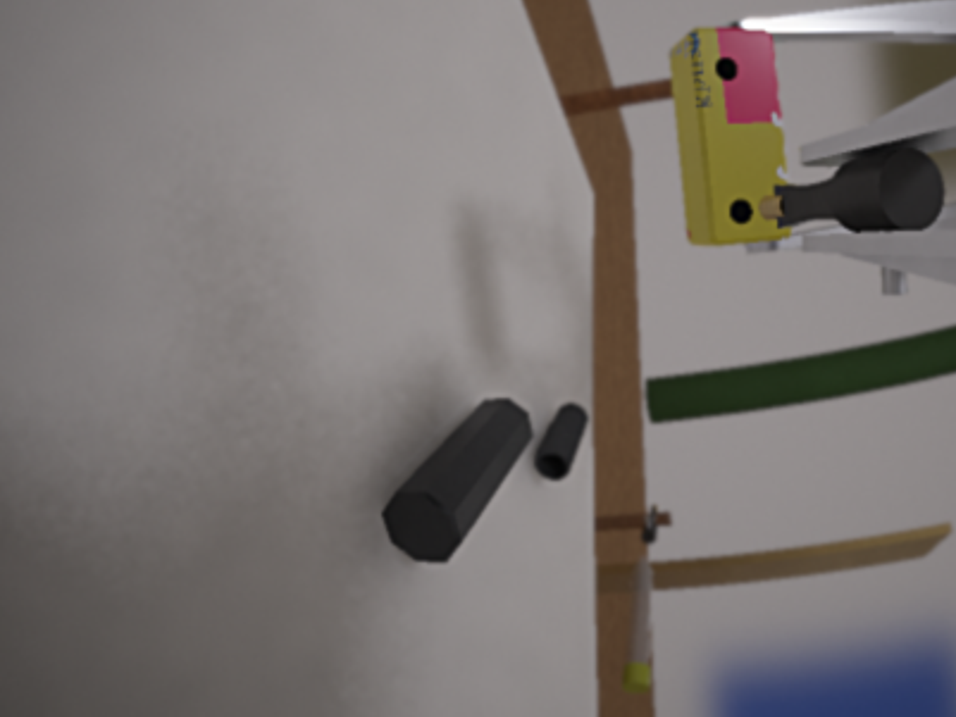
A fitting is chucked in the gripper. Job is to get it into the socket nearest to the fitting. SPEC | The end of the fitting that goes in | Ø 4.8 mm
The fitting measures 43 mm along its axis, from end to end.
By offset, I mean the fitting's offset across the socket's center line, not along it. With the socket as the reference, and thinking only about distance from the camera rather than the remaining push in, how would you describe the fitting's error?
Closer to the camera than the target
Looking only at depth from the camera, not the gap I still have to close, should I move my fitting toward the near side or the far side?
Toward the far side.
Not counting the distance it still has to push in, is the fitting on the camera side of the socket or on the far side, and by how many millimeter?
On the camera side, 3.4 mm.
